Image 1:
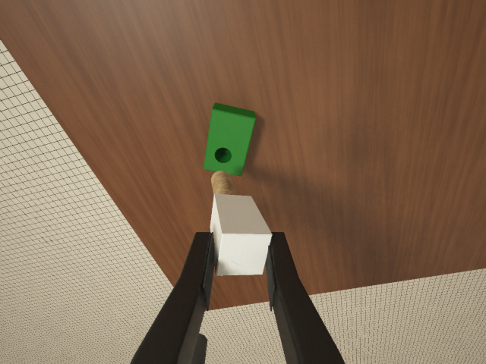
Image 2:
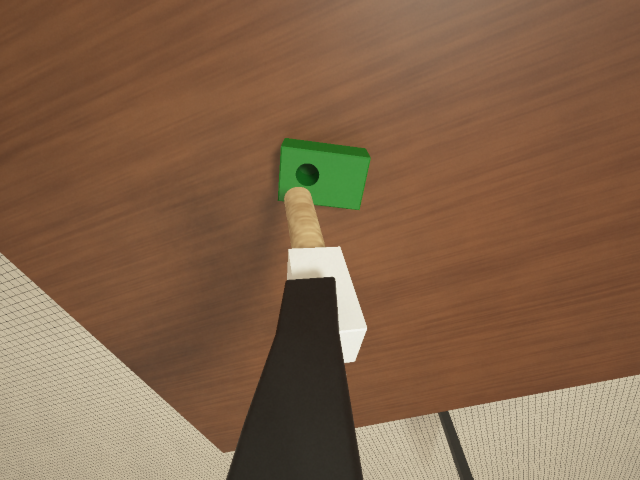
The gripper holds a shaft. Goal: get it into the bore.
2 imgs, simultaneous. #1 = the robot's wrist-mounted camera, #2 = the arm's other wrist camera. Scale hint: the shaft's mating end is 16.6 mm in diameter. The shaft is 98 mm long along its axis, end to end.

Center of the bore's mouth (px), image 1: [223, 155]
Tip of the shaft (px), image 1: [220, 179]
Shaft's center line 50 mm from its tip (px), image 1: [229, 206]
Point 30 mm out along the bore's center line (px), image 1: [220, 169]
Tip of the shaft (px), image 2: [297, 198]
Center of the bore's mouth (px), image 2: [307, 174]
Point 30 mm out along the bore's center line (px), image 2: [305, 190]
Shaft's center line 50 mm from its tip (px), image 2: [310, 256]
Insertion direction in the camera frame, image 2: [0.00, -0.52, 0.86]
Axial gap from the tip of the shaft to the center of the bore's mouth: 40.2 mm
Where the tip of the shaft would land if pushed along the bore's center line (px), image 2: [301, 176]
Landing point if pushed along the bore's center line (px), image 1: [224, 159]

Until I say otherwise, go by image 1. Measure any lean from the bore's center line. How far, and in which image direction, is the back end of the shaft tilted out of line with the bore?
9° to the right

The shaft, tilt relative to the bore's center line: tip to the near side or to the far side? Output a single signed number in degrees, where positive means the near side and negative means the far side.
-11

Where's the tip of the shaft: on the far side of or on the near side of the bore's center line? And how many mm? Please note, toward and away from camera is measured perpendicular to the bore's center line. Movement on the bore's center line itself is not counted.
Far side, 4.2 mm

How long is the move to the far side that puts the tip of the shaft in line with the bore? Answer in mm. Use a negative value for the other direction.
-4.2

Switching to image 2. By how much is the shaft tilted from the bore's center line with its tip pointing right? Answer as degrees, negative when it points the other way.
-12

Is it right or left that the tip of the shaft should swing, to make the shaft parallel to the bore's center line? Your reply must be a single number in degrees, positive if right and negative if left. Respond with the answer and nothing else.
12
